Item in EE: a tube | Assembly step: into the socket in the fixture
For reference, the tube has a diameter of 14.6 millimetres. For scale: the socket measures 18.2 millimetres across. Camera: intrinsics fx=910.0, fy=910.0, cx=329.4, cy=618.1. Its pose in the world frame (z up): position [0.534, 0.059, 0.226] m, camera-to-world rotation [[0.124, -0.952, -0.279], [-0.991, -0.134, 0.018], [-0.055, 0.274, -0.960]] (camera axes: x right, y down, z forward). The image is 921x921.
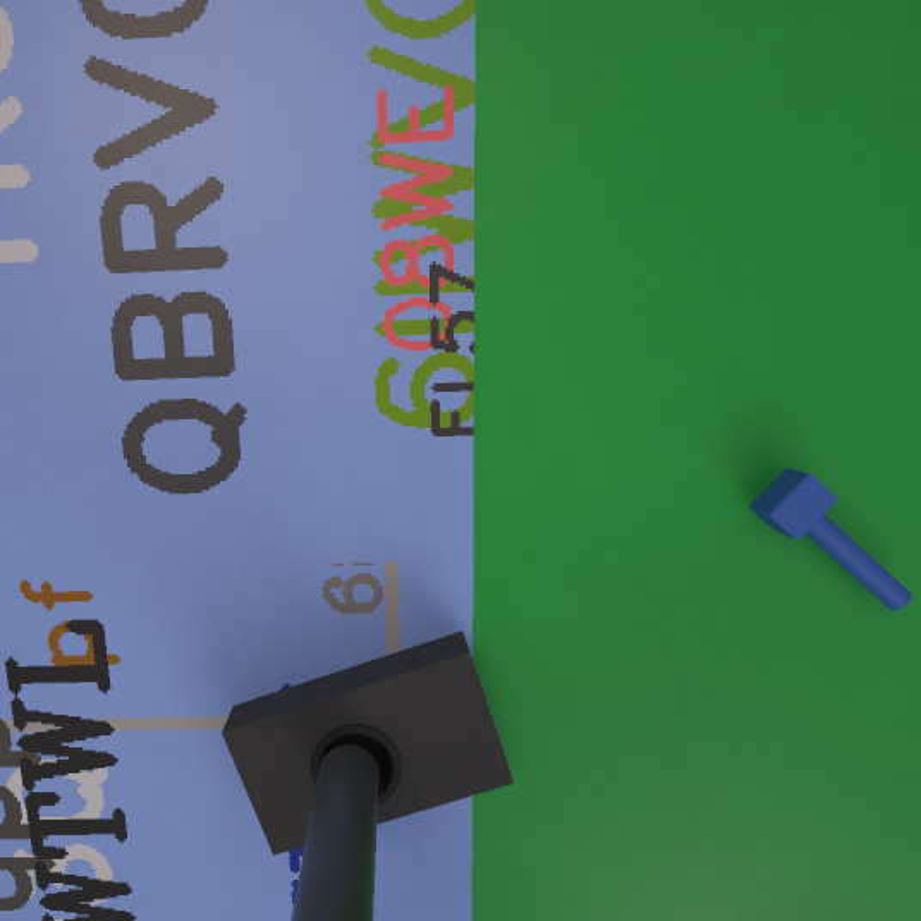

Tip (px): (349, 772)
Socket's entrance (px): (356, 768)
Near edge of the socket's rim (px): (358, 735)
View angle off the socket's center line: 25.4°
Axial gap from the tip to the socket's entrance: 2 mm
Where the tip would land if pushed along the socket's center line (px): (349, 768)
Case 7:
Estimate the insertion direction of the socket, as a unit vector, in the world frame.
[0.00, 0.00, -1.00]
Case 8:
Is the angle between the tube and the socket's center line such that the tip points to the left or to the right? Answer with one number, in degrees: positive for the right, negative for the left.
0.8
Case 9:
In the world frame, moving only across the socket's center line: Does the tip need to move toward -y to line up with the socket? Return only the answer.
Yes
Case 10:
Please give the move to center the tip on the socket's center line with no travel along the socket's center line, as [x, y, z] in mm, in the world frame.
[0.1, -1.6, 0.0]
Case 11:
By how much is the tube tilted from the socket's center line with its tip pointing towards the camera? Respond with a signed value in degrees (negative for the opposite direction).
-0.9
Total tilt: 1.2°
